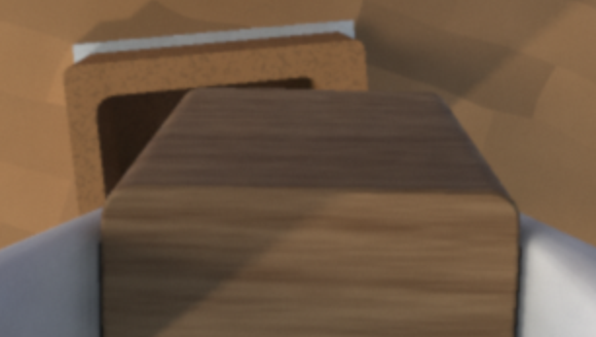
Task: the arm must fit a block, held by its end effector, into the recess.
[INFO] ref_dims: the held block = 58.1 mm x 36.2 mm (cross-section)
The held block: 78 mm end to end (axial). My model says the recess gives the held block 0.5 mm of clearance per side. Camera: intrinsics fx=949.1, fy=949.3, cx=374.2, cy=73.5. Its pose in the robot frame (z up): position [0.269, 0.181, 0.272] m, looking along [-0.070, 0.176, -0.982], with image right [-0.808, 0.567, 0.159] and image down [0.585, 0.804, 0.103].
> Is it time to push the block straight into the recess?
No. Tilt the block's rear end 6° right and 3° up in the image, pivoting on its leading end. Twist it 6° counterclockwise, as seen from its rear end. Shift the block 21.7 mm left and 4.8 mm down in the image. Then slide it straight in.
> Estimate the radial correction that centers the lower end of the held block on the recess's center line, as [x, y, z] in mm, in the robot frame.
[20.6, -8.6, 0.0]
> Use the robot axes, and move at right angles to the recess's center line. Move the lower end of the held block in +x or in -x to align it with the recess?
+x
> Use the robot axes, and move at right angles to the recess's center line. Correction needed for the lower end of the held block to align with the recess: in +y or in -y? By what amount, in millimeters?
-y, 8.6 mm
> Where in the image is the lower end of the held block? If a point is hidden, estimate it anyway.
(314, 169)
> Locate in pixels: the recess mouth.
(216, 155)
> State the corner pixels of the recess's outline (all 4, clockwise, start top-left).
(93, 97), (320, 75), (332, 210), (109, 236)
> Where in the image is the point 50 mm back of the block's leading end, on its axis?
(313, 246)
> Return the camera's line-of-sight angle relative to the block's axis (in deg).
15°
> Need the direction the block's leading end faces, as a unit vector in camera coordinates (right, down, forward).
[-0.06, -0.16, 0.99]
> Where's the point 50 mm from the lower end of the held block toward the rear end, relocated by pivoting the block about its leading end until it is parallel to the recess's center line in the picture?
(343, 229)
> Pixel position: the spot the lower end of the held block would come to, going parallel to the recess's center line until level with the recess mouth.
(297, 135)
